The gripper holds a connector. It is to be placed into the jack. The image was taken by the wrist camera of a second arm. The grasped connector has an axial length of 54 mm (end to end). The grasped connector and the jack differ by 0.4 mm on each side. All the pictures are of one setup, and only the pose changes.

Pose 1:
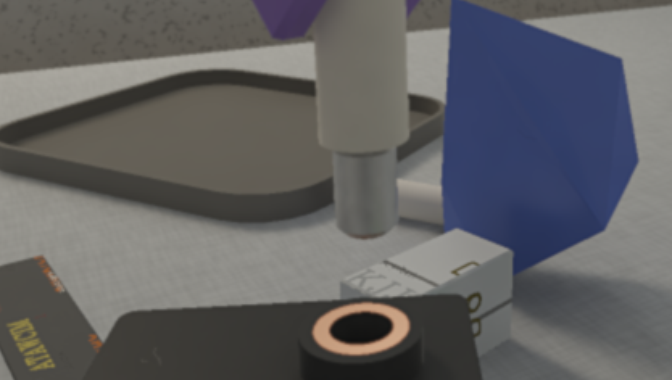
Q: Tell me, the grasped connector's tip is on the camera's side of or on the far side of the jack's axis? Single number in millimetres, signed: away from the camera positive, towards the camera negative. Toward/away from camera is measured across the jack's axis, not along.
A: -1.2

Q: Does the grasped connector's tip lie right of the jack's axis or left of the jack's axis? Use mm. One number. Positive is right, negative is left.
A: +1.1

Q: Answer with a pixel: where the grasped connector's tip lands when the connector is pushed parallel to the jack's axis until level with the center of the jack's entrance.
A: (368, 331)

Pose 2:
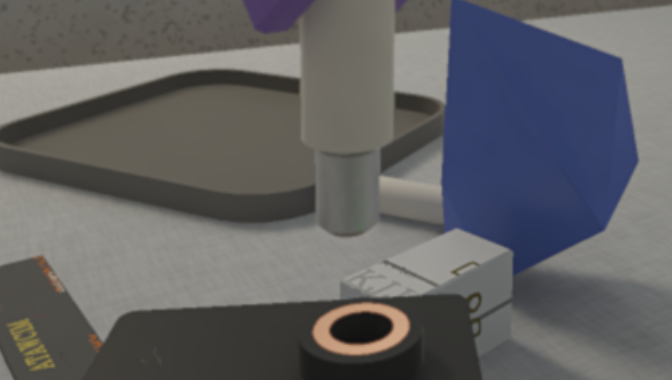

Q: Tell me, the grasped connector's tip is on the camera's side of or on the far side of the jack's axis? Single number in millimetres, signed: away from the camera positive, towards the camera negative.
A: -1.1

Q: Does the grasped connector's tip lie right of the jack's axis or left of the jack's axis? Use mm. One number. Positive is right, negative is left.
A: -1.7

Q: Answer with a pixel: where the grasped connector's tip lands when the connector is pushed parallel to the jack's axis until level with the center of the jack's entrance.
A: (349, 332)

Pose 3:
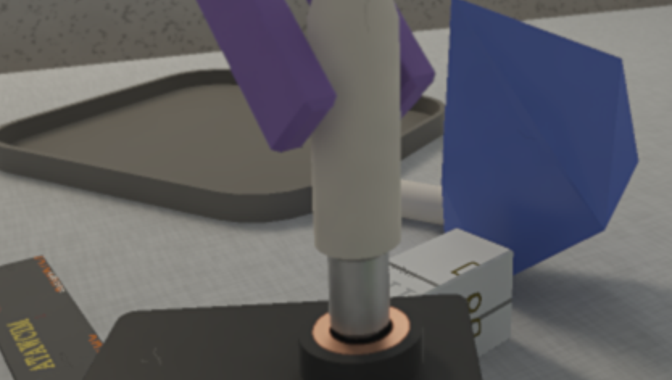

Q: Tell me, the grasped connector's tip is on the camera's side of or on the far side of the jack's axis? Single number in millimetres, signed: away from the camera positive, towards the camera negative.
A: -0.1

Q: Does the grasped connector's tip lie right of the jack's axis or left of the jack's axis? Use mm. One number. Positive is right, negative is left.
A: -0.2

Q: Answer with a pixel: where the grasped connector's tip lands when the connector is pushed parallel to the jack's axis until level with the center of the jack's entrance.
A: (360, 328)

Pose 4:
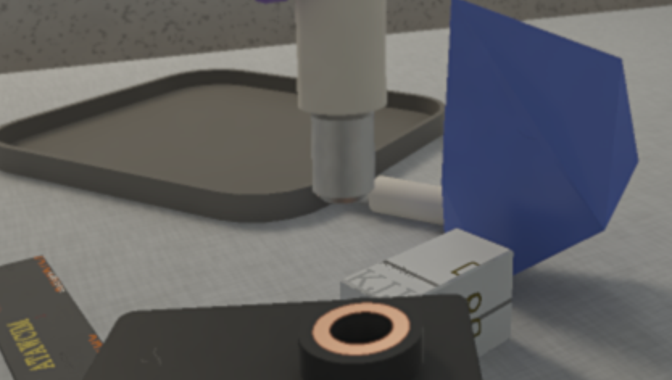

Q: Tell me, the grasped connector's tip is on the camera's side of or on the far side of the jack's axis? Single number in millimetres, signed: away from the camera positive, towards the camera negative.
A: +2.9

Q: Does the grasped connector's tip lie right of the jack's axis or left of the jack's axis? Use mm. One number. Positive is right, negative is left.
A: -2.3

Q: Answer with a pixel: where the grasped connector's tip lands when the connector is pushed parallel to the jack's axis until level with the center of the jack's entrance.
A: (346, 318)

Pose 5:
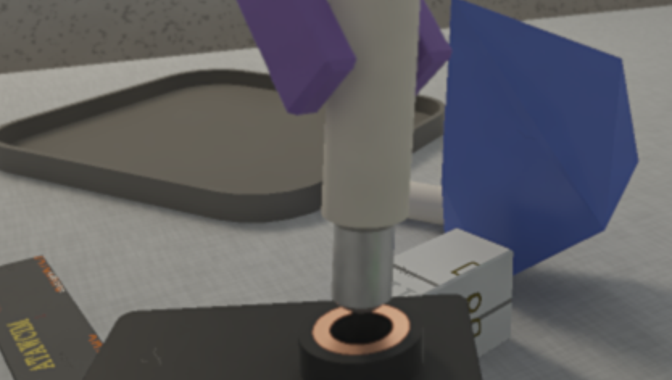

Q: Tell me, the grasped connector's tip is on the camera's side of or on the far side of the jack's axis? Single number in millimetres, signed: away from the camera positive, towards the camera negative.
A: 0.0

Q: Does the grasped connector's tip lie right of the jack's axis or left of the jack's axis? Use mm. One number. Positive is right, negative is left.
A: 0.0

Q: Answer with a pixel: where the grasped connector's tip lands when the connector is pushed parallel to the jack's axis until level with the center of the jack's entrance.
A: (361, 327)

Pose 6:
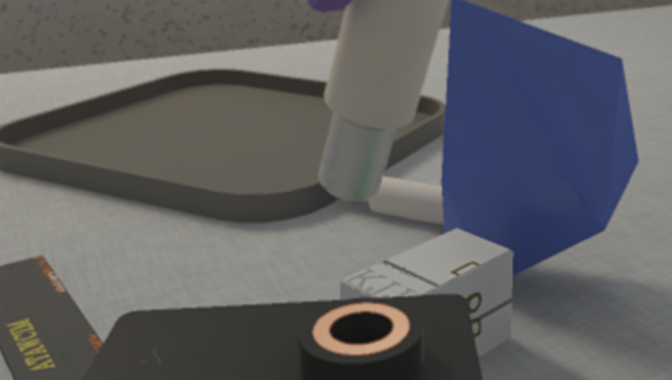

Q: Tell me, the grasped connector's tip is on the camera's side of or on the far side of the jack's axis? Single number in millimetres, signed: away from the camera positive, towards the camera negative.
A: -0.2

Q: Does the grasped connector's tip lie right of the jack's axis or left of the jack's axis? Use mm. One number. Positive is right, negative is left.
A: -1.7

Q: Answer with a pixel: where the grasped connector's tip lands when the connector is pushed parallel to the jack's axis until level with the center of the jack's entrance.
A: (349, 329)

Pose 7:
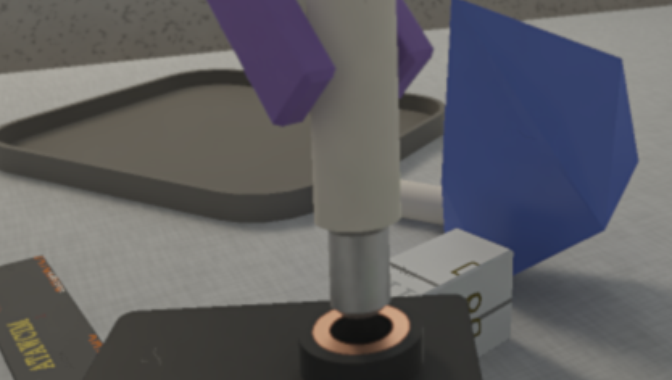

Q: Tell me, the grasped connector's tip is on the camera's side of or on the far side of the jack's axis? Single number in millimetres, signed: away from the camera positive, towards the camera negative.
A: +0.1

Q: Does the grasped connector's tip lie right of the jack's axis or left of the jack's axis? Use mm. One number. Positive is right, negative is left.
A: -0.1

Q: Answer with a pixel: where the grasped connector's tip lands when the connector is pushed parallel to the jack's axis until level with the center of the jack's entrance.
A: (361, 327)

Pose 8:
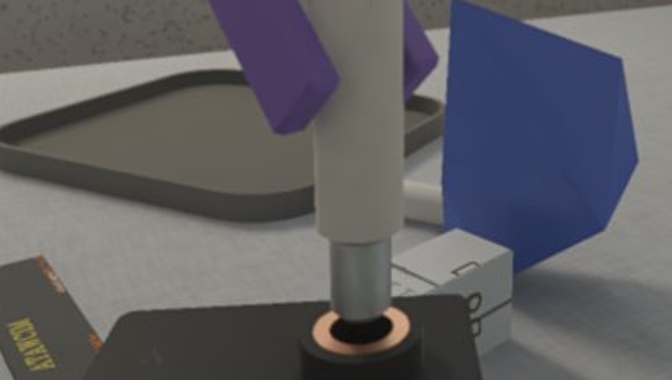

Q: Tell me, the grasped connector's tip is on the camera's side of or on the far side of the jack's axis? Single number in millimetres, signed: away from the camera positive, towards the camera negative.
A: 0.0

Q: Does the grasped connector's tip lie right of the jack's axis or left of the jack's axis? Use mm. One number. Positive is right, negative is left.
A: 0.0

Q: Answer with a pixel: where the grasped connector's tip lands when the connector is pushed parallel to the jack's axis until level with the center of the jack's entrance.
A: (361, 327)
